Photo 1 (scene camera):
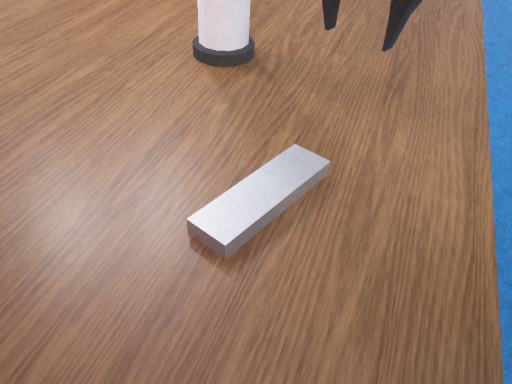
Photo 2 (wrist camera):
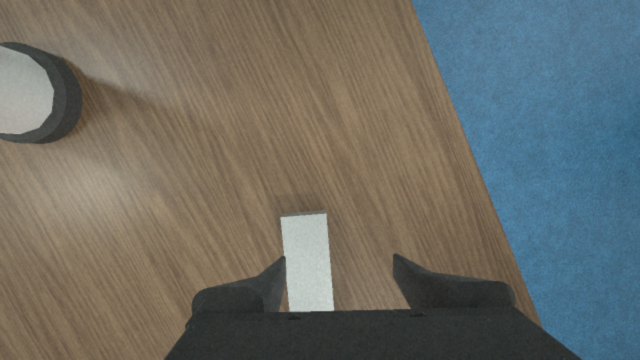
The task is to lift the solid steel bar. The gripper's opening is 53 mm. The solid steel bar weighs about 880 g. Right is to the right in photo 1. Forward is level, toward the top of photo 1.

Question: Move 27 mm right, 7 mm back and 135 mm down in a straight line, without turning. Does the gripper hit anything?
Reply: No
